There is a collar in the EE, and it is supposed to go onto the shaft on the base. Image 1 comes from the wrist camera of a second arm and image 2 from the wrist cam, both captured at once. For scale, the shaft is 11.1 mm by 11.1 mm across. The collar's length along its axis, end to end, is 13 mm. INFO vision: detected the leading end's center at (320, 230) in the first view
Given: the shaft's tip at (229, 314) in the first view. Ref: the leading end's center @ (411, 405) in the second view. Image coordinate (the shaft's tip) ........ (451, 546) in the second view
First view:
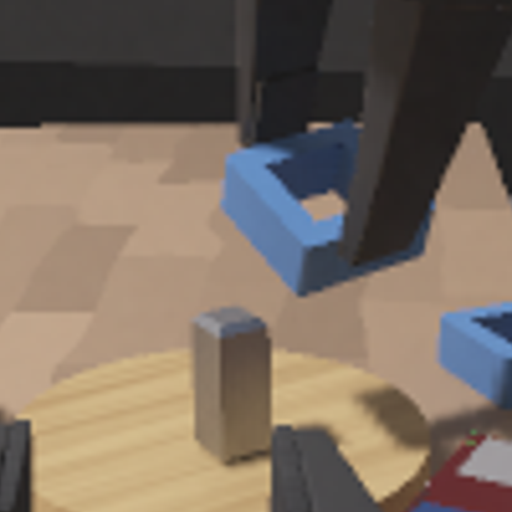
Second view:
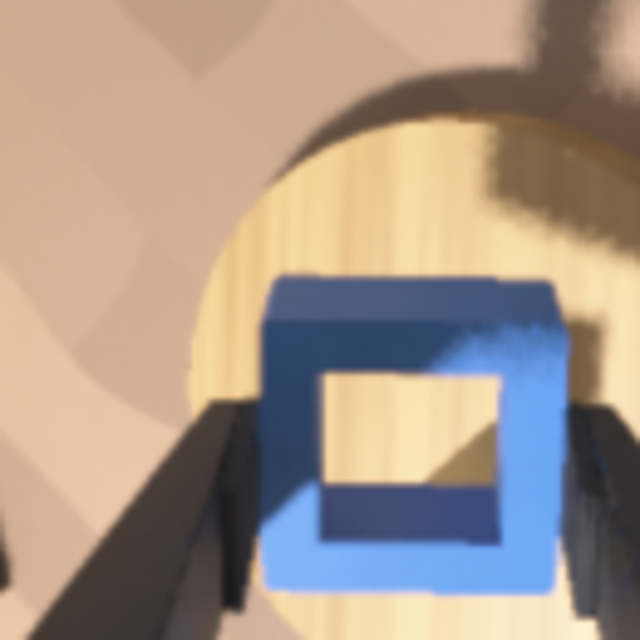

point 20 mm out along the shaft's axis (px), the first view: (227, 215)
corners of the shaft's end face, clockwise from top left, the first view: (202, 312), (236, 304), (257, 317), (222, 325)
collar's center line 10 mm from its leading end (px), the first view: (328, 190)
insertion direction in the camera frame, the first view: [0.05, 0.95, 0.30]
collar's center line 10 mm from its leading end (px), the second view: (411, 449)
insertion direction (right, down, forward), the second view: [0.41, -0.17, 0.90]
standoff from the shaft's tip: 12.9 mm
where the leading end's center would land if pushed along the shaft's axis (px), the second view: (457, 371)
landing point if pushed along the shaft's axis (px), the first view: (321, 292)

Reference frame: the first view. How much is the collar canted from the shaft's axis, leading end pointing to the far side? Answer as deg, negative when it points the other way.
23

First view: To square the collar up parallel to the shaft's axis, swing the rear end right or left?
left

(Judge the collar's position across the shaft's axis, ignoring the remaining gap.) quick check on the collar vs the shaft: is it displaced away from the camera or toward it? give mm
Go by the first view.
away from the camera, 11.6 mm

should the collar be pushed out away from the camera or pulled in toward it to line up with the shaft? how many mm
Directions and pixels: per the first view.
pulled in toward the camera, 11.6 mm
